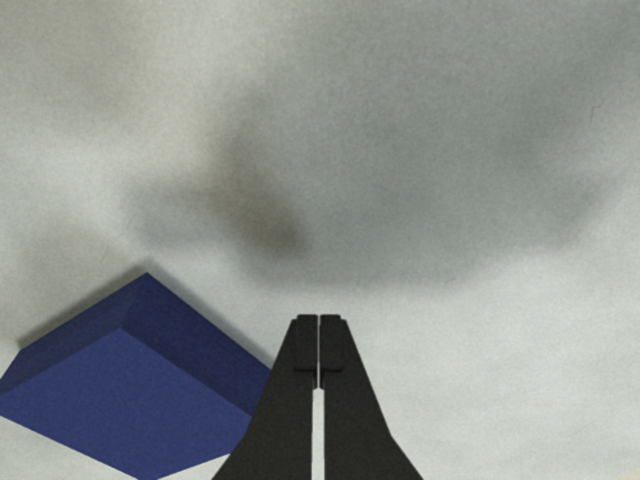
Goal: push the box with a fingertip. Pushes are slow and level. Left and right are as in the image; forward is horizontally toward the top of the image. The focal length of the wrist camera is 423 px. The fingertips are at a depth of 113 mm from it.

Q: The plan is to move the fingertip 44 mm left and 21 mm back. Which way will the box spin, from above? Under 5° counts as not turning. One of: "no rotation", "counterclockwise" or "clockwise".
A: counterclockwise
